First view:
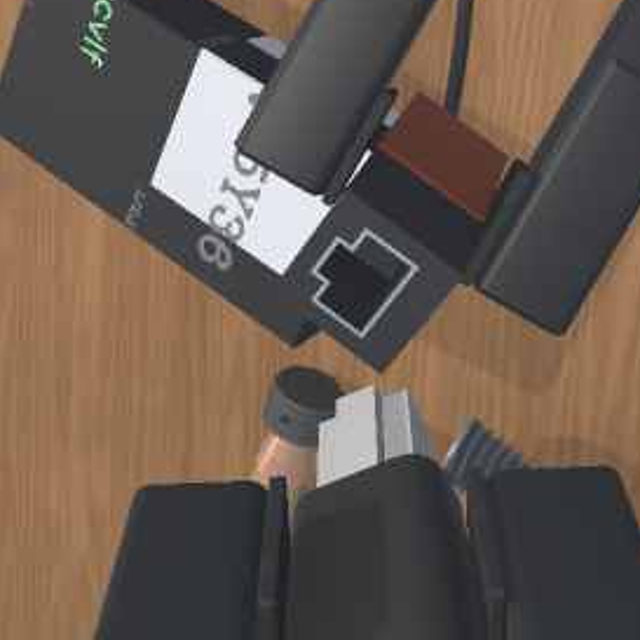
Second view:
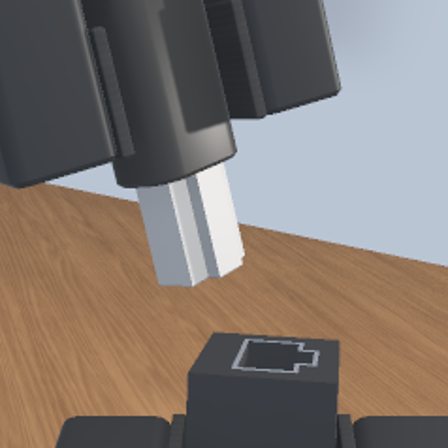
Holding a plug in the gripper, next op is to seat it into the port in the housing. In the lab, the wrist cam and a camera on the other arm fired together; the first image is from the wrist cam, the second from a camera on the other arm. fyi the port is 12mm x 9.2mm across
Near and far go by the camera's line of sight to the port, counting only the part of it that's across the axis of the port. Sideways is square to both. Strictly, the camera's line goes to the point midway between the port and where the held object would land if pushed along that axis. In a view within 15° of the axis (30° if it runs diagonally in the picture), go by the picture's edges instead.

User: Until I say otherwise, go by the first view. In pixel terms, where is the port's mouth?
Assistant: (363, 283)
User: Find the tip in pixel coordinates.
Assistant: (374, 426)
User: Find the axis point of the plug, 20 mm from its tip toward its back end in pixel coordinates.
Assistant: (379, 544)
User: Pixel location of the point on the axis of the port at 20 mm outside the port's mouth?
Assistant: (316, 367)
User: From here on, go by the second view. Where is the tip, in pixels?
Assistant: (203, 271)
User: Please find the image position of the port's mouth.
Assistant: (269, 355)
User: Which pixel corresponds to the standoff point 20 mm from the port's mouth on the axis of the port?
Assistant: (275, 201)
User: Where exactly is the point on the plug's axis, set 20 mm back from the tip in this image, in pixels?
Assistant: (171, 136)
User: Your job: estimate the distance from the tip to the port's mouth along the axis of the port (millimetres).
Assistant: 8.3
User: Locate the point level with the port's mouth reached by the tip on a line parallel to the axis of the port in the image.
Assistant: (201, 329)
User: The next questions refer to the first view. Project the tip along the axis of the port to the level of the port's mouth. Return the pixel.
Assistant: (389, 389)
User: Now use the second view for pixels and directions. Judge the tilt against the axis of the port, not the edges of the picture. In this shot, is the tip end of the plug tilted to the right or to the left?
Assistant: It's tilted to the right.
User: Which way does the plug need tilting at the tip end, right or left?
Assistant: Left
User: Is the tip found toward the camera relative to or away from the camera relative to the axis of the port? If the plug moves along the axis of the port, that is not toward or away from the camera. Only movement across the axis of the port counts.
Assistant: Away
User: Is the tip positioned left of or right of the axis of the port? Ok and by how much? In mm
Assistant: 9.5 mm left
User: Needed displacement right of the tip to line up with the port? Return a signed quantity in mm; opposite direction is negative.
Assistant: 9.5
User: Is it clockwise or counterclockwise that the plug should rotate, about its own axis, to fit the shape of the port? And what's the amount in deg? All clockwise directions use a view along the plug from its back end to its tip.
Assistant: 32° counterclockwise
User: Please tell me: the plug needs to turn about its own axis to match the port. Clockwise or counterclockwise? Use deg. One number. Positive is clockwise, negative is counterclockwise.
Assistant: -32
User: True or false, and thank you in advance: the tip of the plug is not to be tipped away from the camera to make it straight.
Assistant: True
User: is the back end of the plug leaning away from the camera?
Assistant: no
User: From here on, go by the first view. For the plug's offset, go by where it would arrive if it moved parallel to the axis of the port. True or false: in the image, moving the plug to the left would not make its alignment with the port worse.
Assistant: True
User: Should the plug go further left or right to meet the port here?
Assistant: left
